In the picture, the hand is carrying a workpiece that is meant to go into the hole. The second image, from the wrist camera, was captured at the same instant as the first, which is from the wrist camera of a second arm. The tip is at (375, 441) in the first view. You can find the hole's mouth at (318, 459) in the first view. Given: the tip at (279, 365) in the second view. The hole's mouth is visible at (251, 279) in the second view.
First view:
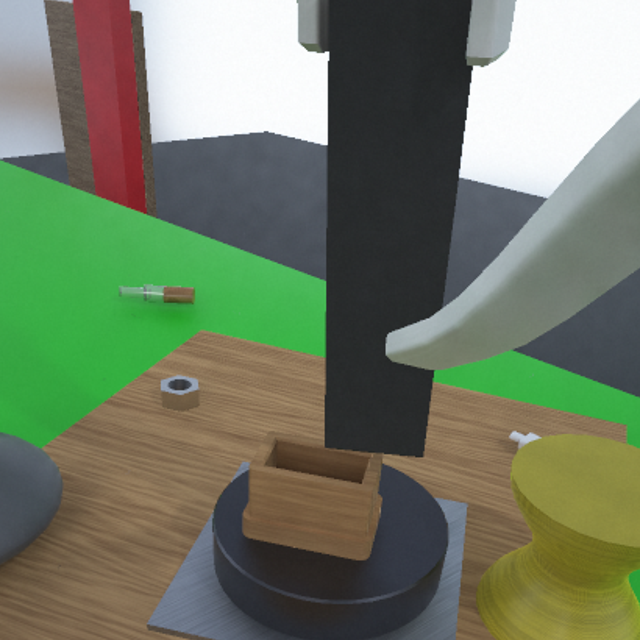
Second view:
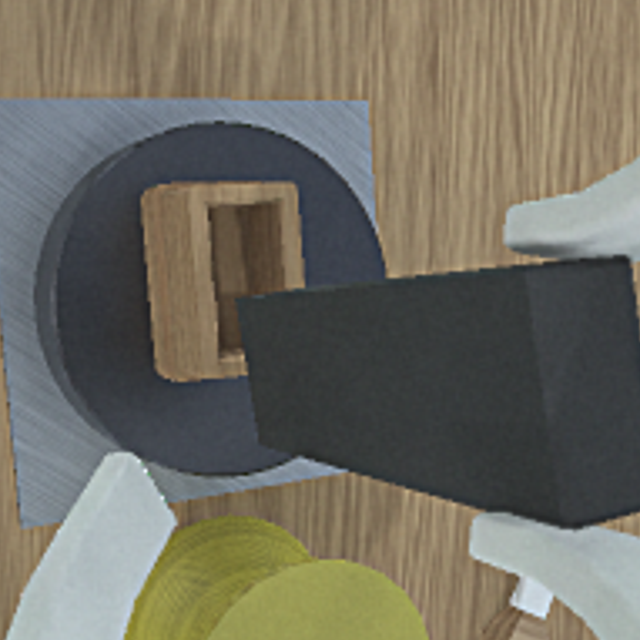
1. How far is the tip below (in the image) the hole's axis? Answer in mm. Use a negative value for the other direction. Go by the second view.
19
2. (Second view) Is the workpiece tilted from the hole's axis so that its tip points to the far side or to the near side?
far side
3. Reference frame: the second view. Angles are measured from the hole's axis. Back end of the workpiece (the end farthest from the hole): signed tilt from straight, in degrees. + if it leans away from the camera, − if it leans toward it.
-5.0°
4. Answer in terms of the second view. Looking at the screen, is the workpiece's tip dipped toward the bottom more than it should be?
Yes
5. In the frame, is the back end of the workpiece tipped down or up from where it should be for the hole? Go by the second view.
up
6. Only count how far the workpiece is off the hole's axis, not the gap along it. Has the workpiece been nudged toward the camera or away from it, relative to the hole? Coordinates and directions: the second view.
Away from it
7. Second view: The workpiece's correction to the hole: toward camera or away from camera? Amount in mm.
Toward camera, 3 mm.
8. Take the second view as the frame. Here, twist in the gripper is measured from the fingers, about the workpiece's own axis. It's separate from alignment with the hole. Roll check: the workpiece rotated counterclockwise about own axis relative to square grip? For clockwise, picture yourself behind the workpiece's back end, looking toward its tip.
yes
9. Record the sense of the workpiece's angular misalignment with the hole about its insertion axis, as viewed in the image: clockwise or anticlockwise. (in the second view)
anticlockwise
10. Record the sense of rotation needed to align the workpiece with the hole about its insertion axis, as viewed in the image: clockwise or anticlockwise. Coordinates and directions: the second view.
clockwise
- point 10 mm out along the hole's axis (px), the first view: (319, 435)
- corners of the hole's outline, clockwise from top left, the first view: (277, 438), (370, 455), (361, 482), (263, 463)
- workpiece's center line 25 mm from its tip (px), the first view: (380, 376)
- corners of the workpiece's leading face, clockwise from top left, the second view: (239, 303), (295, 293), (317, 426), (261, 438)
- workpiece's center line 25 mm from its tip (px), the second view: (318, 369)
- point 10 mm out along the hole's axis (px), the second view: (268, 279)
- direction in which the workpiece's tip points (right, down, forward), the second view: [-0.42, -0.01, 0.91]
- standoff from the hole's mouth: 11 mm
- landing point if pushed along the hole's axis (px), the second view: (259, 362)
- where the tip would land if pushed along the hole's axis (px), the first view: (371, 468)
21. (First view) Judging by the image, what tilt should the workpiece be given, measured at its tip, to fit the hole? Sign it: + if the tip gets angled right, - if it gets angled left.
-3.2°
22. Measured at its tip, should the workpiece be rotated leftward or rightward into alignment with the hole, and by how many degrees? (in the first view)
Leftward, 3.2°
